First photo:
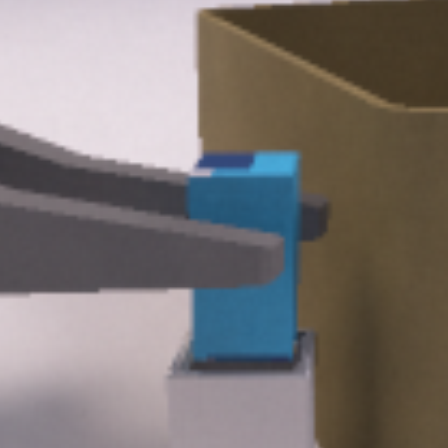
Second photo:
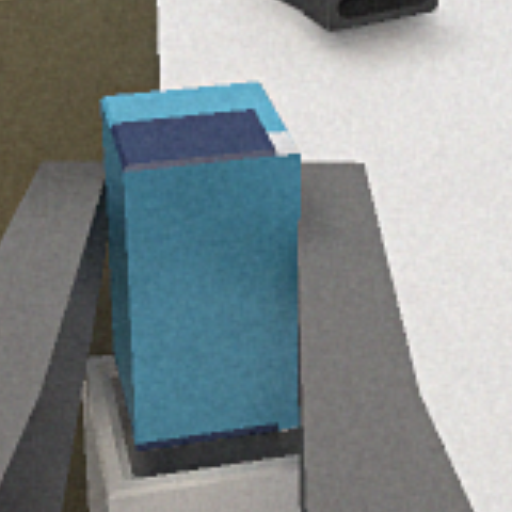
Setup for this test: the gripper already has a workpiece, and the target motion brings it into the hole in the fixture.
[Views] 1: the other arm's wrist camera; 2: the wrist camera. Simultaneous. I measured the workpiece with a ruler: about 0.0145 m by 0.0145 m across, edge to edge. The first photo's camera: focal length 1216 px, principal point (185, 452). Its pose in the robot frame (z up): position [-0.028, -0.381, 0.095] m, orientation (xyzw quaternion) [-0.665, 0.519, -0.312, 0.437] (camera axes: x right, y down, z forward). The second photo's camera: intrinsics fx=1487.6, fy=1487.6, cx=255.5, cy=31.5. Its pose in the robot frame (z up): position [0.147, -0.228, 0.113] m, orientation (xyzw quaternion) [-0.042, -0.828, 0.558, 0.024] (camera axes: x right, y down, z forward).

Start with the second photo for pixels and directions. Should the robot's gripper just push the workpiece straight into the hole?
Yes. It's lined up and straight, so push it straight in.

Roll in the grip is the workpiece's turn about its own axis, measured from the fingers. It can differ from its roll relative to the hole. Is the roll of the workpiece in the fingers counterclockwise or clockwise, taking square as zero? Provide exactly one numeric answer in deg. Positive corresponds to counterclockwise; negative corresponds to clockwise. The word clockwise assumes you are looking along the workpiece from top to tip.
13.6
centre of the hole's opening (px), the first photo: (244, 351)
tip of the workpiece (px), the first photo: (247, 345)
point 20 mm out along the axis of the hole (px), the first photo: (241, 221)
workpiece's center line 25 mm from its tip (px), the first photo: (245, 180)
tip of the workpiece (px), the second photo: (203, 394)
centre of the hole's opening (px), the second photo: (205, 405)
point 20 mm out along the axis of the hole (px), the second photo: (200, 211)
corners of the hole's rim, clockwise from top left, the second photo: (109, 368), (268, 346), (309, 445), (133, 471)
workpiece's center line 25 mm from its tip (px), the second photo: (197, 147)
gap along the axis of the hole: 1 mm
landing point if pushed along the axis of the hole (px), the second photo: (204, 402)
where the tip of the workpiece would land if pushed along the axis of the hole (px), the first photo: (247, 351)
